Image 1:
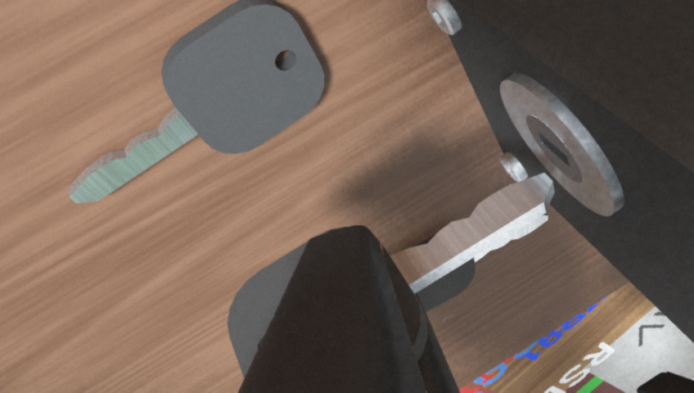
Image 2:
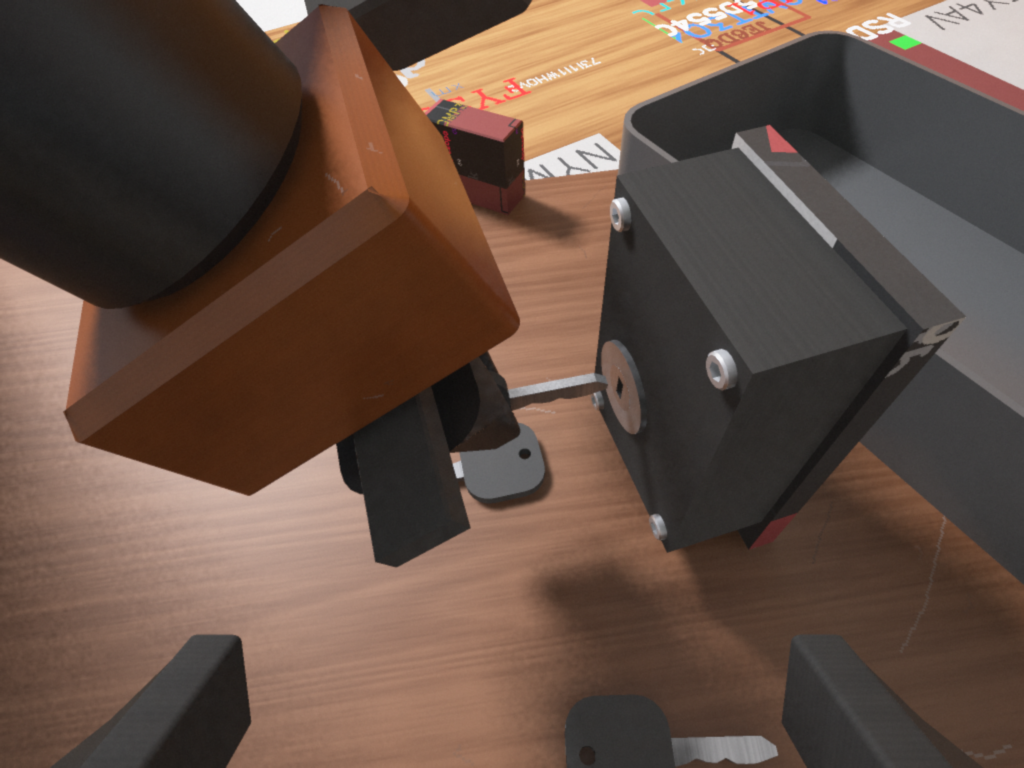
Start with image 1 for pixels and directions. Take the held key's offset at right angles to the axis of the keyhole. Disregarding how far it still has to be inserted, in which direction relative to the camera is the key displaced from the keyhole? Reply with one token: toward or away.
toward
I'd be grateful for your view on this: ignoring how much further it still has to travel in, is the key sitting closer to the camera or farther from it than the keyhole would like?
closer
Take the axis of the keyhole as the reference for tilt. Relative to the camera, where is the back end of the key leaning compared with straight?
Toward the camera
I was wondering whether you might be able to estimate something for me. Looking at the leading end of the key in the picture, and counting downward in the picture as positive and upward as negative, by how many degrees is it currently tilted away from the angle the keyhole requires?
+5°
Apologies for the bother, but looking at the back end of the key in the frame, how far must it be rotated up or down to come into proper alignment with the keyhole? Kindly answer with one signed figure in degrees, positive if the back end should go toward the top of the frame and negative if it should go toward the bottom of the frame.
-5°
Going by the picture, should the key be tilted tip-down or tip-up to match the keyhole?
tip-up
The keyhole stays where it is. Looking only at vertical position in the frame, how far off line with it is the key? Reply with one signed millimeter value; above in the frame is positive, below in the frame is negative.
-3.4 mm
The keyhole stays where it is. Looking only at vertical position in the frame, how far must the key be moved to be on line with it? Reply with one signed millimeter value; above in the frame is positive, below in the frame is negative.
+3.4 mm
